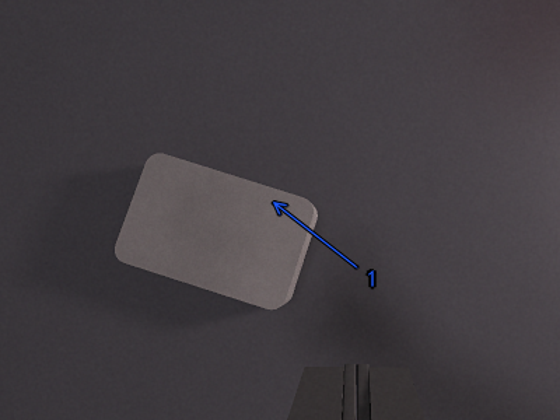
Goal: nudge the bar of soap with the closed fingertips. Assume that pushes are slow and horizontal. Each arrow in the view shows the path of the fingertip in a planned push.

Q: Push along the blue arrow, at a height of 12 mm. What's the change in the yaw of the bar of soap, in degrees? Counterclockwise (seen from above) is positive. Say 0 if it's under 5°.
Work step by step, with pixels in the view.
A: The push goes from (356, 267) to (274, 202).
In the view, it goes mostly left.
The center of mass is at (221, 231).
The push's line passes above the center of mass.
Pushing left, above the center of mass, turns it counterclockwise.
Answer: 21
